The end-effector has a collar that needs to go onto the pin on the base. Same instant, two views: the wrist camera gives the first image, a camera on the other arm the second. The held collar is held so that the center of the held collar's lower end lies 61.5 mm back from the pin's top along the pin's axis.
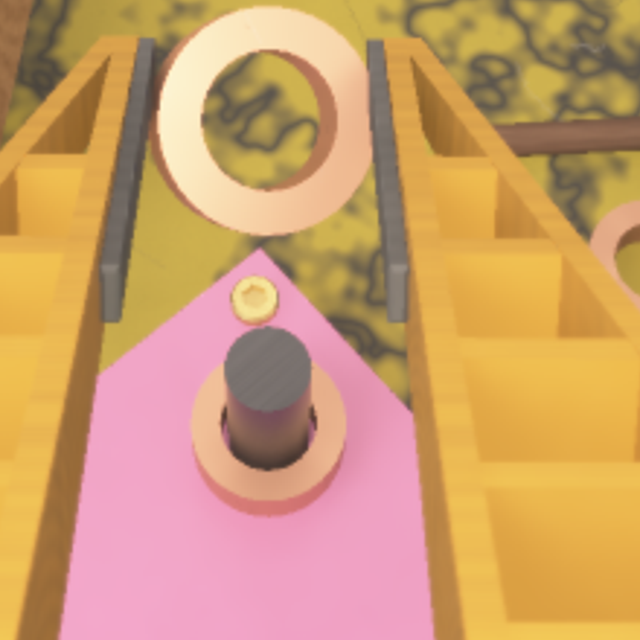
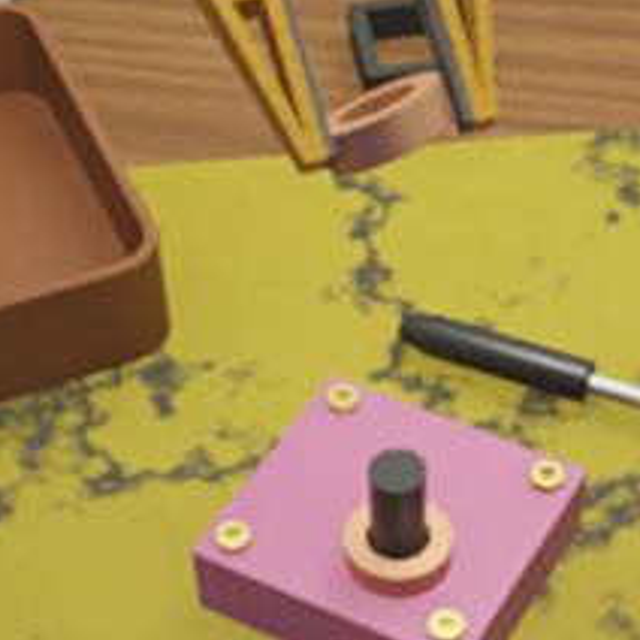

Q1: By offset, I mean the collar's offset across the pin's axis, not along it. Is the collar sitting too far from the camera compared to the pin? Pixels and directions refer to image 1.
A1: No
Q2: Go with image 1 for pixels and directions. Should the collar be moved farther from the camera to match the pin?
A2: Yes
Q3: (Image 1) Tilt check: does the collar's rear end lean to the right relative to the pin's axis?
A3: yes
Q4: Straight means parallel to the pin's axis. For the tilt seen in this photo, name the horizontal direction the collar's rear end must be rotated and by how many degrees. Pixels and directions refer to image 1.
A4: Left, 13°
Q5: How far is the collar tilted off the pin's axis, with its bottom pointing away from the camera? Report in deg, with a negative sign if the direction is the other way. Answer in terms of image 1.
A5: 30
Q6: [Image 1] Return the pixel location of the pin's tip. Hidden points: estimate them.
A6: [268, 368]
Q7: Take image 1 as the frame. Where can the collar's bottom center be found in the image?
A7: [254, 120]
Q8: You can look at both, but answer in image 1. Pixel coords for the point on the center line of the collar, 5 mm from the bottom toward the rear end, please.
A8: [267, 119]
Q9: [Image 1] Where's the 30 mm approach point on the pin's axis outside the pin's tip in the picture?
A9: [266, 250]
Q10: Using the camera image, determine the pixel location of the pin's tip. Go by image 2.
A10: [397, 469]
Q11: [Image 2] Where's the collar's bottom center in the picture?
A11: [393, 145]
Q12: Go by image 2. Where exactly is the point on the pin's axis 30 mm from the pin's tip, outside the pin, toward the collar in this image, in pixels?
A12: [396, 332]
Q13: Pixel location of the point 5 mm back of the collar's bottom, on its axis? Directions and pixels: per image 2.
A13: [378, 111]
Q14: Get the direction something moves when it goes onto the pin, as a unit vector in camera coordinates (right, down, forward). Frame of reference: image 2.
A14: [0.03, 0.61, 0.79]
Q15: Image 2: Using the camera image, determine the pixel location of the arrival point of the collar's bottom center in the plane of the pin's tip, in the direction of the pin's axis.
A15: [396, 456]
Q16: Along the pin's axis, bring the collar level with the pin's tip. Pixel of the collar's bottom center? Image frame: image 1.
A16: [259, 392]
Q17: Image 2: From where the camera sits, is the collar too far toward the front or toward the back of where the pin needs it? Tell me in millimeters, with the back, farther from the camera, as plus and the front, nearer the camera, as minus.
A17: +3.0 mm
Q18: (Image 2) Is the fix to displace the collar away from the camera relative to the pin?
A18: No
